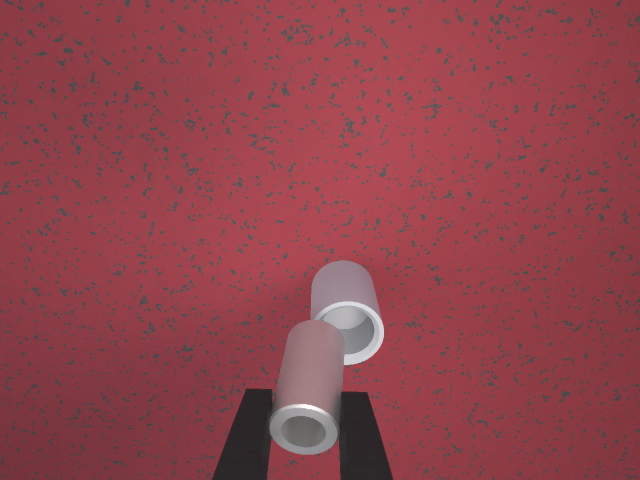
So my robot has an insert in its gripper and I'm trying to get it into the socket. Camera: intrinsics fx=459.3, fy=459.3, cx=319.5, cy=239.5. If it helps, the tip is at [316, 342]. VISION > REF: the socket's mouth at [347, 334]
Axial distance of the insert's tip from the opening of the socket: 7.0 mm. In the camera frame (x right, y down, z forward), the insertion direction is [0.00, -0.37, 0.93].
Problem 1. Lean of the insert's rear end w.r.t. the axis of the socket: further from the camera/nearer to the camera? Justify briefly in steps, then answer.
If it were straight, the insert would be seen about 34° from end-on
It's seen about 41° from end-on
Its rear end leans 41 - 34 = 7° further from the camera, so its tip points nearer to the camera
So: Further
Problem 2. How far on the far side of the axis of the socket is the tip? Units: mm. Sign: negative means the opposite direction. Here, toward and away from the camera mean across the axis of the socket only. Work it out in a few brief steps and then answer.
Tip at [316, 342], socket at [347, 334]
Gap along the axis ≈ 7.0 mm
Pushed straight in, it lands at [316, 330]
Its miss has a component of 5.3 px nearer to the camera
Scale that way ≈ 2.73 px/mm
Offset = 5.3 / 2.73 = 1.9 mm
So: -1.9
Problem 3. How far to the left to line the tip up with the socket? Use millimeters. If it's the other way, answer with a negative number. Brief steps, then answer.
Tip at [316, 342], socket at [347, 334]
Gap along the axis ≈ 7.0 mm
Pushed straight in, it lands at [316, 330]
Its miss has a component of 30.6 px to the left
Scale that way ≈ 3.19 px/mm
Offset = 30.6 / 3.19 = 9.6 mm
So: -9.6
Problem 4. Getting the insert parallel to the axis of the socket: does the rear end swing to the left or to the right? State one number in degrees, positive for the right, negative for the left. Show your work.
Tip at [316, 342]
30 mm back along its center line: [304, 425]
If it were straight, that would be at [315, 415]
The difference has a component of 11.9 px to the left
At about 4.17 px/mm, that's 11.9 / 4.17 = 2.9 mm
Its rear end leans asin(2.9 / 30) = 6° that way, so its tip points to the right
So: 6
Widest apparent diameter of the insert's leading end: 58 px
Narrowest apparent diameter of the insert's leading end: 44 px
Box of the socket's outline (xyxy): [319, 309, 374, 357]
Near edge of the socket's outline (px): [346, 309]
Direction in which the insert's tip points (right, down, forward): [0.09, -0.47, 0.88]
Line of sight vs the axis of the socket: 33°
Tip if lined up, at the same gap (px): [348, 347]
